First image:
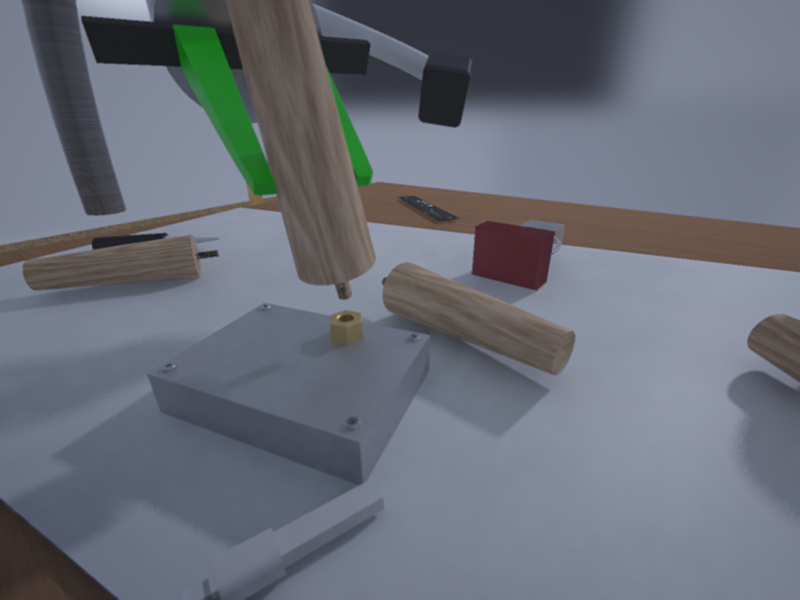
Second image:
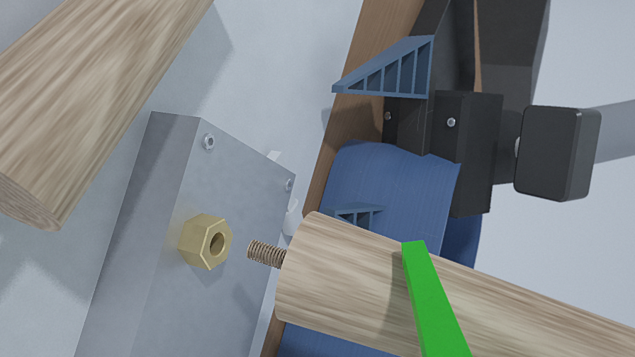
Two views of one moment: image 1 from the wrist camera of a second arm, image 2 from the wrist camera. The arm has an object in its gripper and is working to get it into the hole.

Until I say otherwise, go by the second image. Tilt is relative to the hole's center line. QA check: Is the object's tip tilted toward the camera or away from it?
The tip is tilted 10° toward the camera.
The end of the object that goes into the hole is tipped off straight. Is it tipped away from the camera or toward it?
toward
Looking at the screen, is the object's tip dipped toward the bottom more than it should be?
No
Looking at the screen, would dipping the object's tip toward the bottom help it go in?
Yes
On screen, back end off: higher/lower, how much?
Lower, 4°
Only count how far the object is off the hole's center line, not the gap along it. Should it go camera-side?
Yes.
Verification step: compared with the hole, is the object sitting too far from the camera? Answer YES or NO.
YES
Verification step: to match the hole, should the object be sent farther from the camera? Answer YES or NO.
NO
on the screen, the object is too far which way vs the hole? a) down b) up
b
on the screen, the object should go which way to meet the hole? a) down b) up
a
